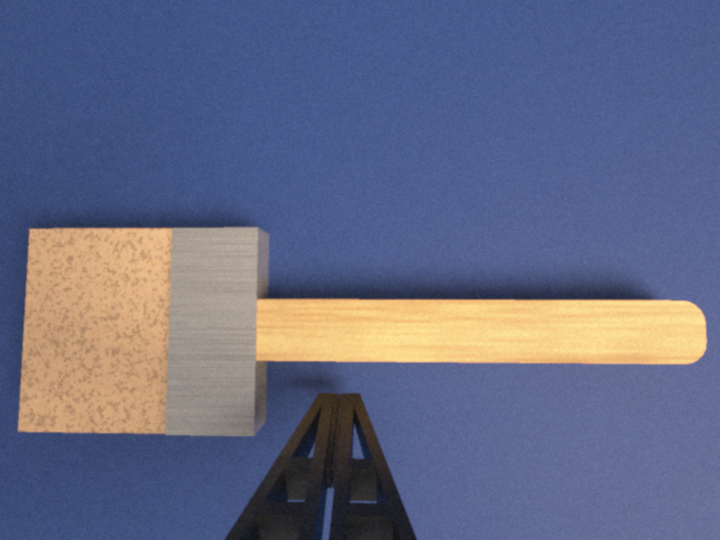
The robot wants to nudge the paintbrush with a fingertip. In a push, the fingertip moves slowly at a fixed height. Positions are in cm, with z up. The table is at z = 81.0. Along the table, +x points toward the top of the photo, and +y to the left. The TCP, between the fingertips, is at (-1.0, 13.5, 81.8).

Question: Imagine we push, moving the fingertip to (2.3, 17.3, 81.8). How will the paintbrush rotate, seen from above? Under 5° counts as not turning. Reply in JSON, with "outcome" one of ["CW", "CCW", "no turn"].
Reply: {"outcome": "no turn"}
